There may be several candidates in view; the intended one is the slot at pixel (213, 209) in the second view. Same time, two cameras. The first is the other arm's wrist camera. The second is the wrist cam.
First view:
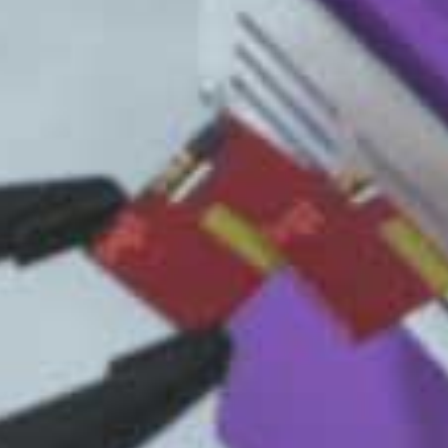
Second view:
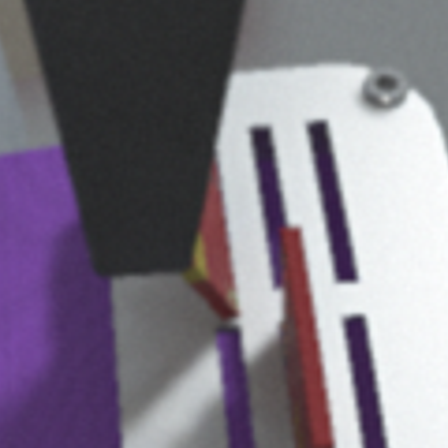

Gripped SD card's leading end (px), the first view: (283, 151)
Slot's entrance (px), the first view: (280, 128)
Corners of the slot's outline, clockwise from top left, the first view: (233, 71), (331, 175), (329, 187), (232, 84)
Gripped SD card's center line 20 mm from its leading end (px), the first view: (193, 242)
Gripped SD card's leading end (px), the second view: (217, 224)
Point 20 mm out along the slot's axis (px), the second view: (200, 100)
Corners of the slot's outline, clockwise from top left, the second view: (190, 132), (214, 129), (237, 294), (211, 296)
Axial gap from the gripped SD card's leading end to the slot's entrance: 3 mm
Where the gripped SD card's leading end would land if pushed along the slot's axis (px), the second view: (219, 236)
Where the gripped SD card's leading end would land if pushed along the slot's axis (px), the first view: (297, 144)
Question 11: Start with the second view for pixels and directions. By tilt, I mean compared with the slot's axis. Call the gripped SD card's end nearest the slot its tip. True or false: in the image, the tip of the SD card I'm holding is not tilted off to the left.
True
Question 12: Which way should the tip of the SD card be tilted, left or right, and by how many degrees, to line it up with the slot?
Left, 13.7 degrees
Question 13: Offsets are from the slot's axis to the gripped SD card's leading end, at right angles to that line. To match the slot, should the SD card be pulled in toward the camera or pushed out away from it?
Pushed out
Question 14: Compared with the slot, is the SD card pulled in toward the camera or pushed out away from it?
Pulled in
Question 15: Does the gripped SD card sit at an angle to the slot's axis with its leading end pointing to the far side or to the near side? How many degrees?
11.4° to the far side
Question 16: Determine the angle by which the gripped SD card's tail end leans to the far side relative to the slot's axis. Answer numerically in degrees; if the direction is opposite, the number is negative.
-11.4
